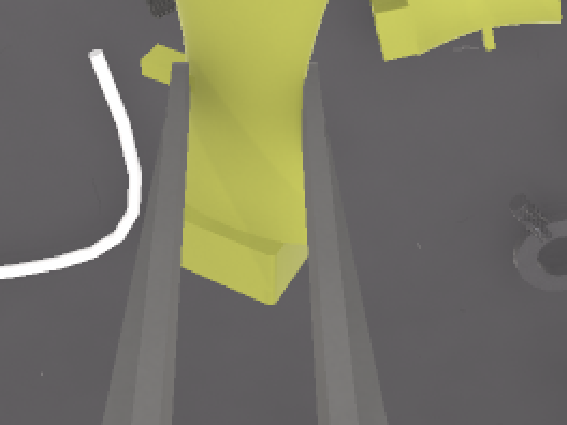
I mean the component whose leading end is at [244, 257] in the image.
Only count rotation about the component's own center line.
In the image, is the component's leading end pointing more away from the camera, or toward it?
Away
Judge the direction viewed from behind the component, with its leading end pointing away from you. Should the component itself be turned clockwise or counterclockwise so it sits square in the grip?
Counterclockwise
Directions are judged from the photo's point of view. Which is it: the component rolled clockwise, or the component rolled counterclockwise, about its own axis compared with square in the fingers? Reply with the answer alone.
Clockwise
